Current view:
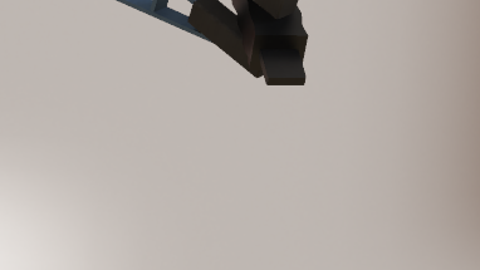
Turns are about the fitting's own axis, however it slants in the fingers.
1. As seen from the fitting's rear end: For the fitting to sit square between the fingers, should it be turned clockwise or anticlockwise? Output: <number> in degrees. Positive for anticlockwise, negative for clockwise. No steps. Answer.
7

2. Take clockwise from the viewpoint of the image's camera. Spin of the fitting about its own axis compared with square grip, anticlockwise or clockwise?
Anticlockwise

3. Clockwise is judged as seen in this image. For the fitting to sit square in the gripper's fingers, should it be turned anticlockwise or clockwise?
Clockwise
